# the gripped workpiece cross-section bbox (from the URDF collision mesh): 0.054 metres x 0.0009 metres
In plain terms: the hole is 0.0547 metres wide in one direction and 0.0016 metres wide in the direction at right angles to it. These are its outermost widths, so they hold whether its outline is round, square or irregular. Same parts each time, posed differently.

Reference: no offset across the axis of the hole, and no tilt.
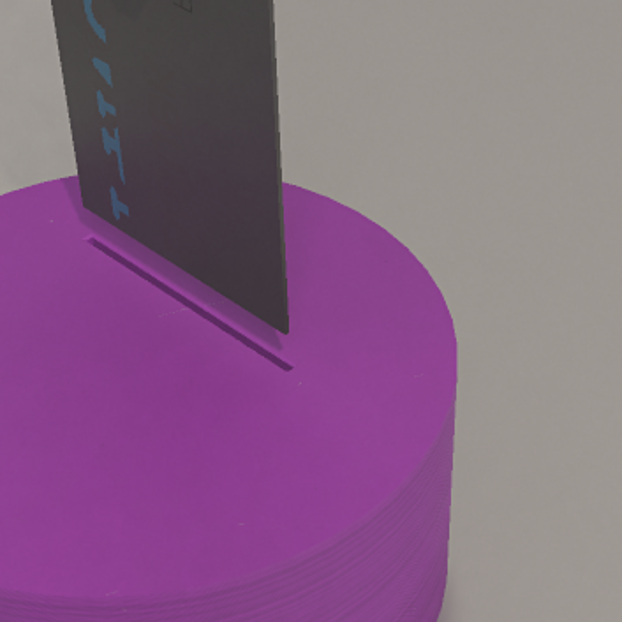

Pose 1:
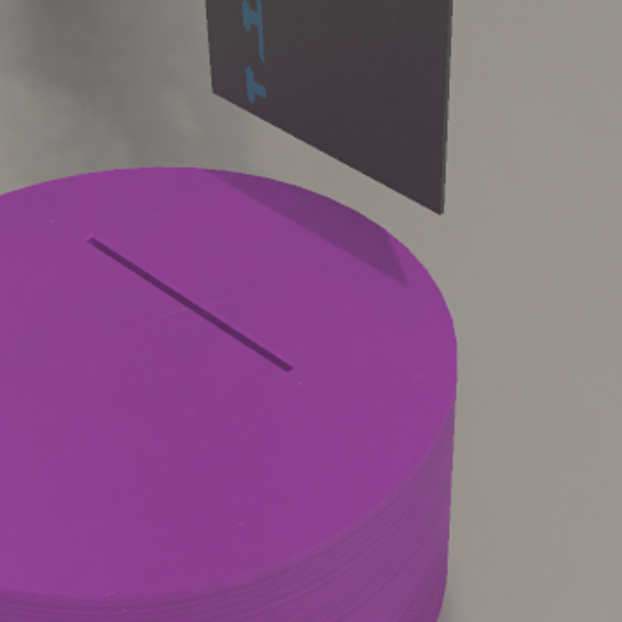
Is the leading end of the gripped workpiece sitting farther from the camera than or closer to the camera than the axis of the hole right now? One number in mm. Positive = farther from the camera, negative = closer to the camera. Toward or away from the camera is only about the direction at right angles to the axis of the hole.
1.5
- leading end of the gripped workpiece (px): (322, 150)
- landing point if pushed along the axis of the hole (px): (325, 285)

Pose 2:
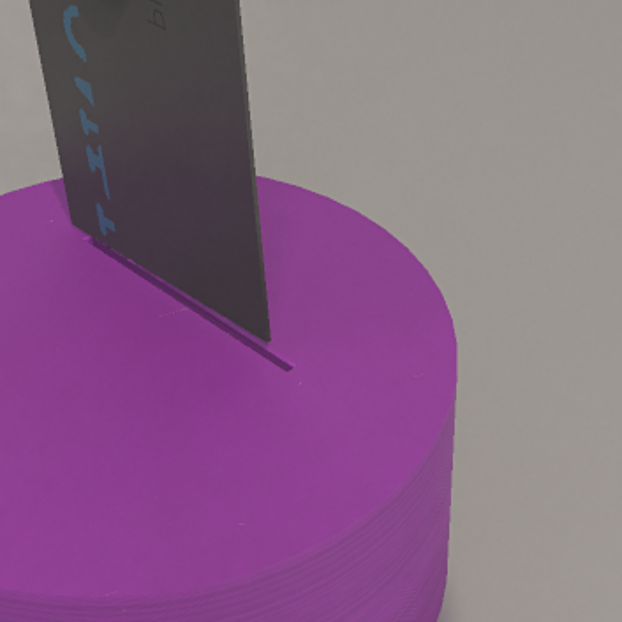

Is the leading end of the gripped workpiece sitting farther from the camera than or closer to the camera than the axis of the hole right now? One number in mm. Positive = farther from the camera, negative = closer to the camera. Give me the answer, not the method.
3.9
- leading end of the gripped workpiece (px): (166, 280)
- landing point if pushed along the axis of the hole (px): (167, 287)

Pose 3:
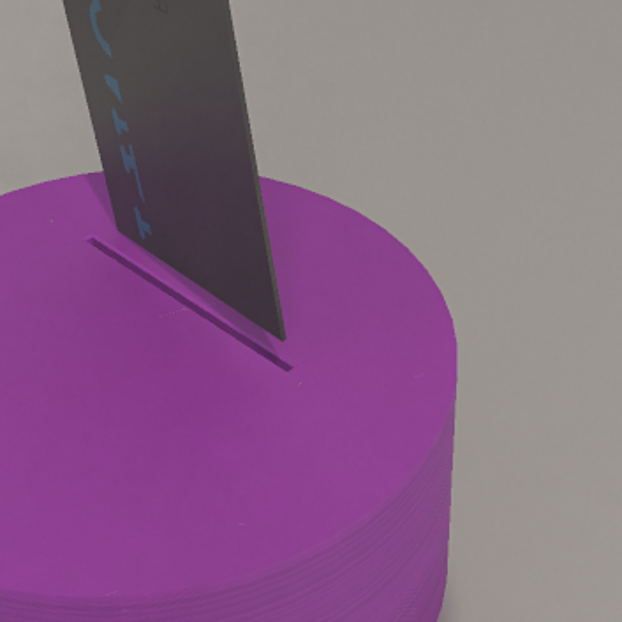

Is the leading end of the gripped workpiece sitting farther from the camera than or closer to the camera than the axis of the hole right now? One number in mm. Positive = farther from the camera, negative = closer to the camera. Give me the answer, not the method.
-0.7
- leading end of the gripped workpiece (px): (197, 282)
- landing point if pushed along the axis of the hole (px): (198, 300)

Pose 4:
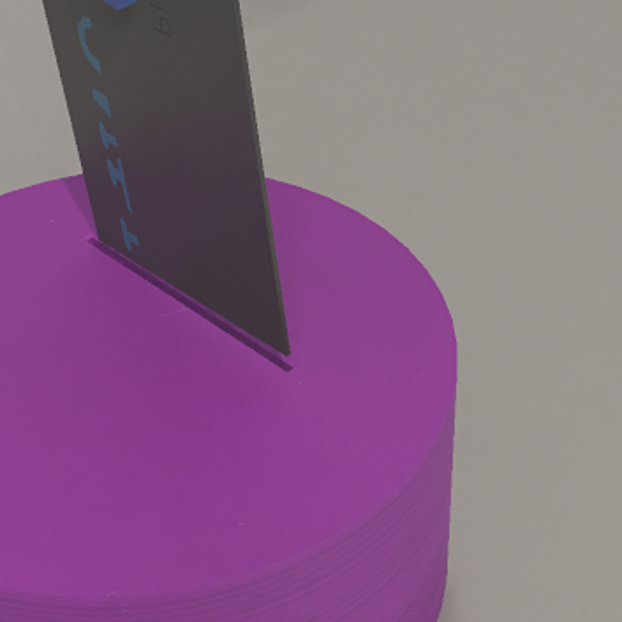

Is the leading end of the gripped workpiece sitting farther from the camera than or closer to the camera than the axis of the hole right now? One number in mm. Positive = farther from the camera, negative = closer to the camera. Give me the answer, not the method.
-2.4
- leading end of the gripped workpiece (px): (189, 294)
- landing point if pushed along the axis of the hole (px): (190, 307)

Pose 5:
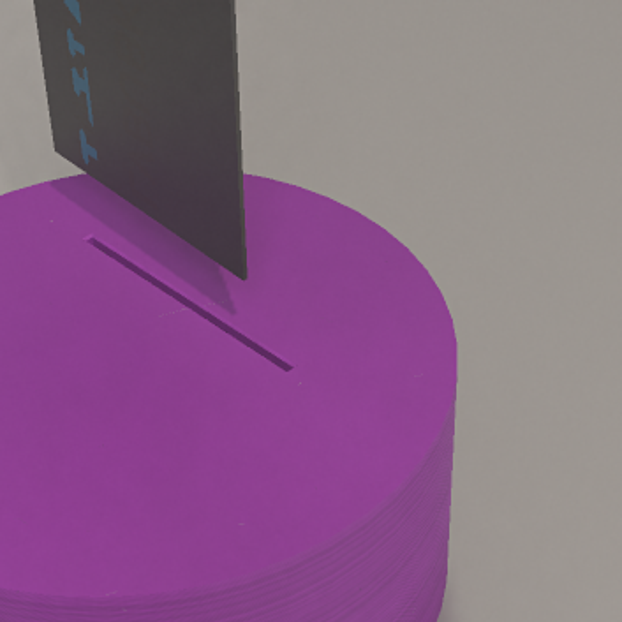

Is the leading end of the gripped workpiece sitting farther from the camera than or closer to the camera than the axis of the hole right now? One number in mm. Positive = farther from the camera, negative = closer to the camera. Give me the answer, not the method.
6.5
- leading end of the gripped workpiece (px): (146, 212)
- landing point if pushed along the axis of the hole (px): (154, 279)

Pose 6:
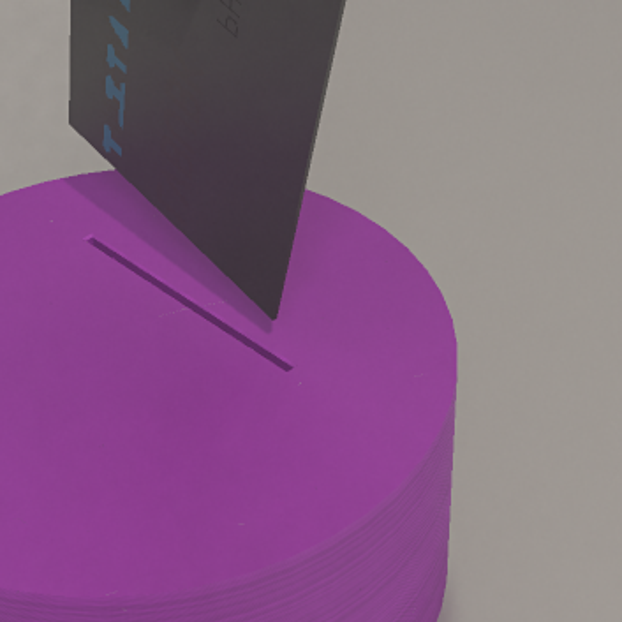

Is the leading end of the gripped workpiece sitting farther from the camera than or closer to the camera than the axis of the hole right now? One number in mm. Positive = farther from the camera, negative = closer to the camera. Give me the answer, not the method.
4.1
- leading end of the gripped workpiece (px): (170, 219)
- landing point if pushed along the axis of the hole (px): (177, 285)

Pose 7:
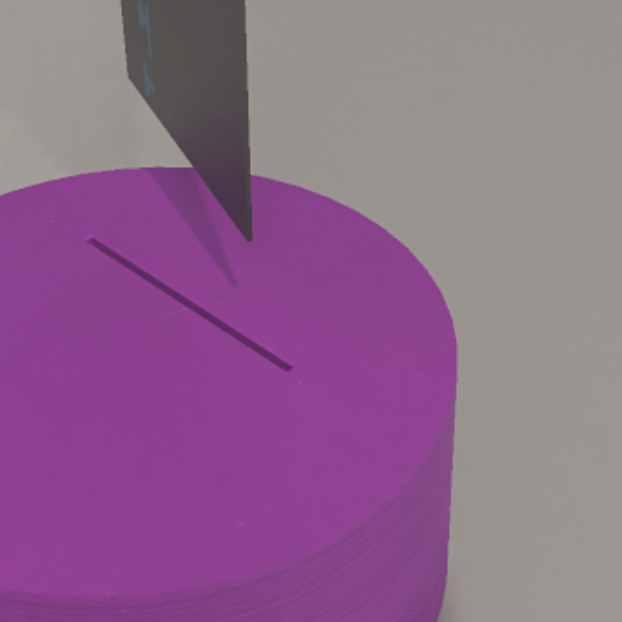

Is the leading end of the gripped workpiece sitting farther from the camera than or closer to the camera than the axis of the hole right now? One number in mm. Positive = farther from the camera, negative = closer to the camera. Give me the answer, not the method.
14.3
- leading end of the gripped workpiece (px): (186, 155)
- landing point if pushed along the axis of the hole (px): (196, 249)
